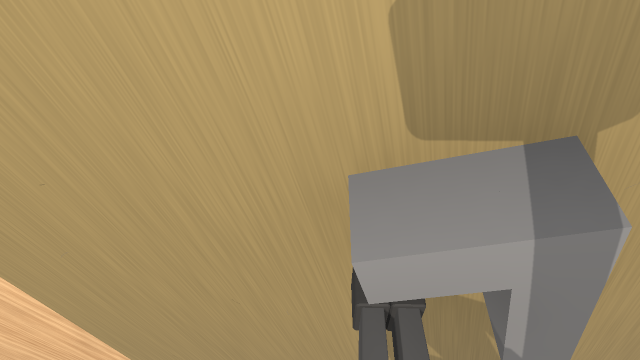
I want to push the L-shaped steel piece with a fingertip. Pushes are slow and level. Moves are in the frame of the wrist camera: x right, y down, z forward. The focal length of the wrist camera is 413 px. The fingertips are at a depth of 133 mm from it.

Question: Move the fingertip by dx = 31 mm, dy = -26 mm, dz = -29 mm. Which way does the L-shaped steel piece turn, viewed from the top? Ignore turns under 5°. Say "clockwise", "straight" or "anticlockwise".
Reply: clockwise
